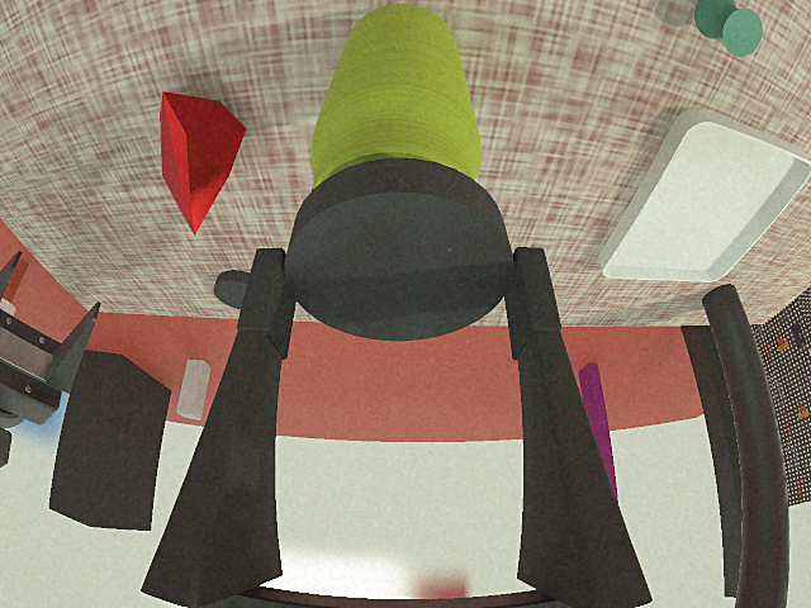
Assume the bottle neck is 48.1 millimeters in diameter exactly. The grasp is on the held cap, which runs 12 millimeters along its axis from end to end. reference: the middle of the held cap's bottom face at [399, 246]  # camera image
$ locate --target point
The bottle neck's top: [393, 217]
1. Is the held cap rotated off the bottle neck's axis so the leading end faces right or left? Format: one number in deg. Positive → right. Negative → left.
-1

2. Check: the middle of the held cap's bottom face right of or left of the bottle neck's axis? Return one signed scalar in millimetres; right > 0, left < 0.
1.7

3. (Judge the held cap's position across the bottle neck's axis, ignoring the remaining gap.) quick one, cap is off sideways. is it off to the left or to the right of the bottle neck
to the right

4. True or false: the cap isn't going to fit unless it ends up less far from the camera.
False

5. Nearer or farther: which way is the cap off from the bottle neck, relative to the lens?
Nearer

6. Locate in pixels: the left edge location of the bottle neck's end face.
[312, 216]

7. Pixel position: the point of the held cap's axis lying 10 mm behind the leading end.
[399, 277]

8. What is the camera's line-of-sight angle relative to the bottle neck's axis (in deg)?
47°

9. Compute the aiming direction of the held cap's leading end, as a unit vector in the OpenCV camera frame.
[-0.03, -0.80, 0.59]

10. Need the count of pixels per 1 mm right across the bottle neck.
3.6

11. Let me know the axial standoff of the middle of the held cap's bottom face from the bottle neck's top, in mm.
13.2 mm

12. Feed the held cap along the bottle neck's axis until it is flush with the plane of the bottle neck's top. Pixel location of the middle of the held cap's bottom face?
[399, 209]

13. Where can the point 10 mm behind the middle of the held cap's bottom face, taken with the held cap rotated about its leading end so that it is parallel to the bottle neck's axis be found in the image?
[398, 279]
